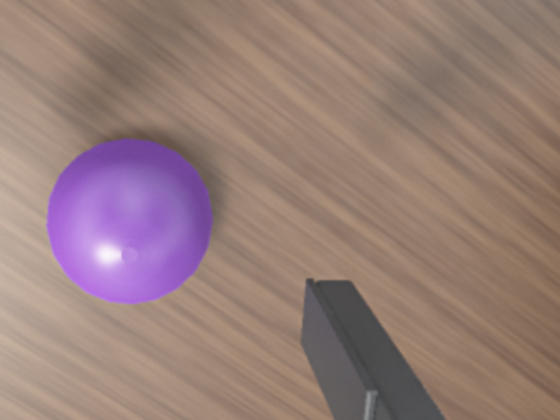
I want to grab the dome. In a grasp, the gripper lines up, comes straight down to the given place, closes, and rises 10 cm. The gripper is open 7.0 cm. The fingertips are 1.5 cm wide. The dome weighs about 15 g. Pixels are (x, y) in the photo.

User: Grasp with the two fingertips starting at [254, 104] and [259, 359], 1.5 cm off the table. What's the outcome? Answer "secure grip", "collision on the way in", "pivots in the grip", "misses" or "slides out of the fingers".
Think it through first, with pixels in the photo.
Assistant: Way in: clear.
Between the pads: nothing. They close 0.8 cm to the side of it.
Answer: misses
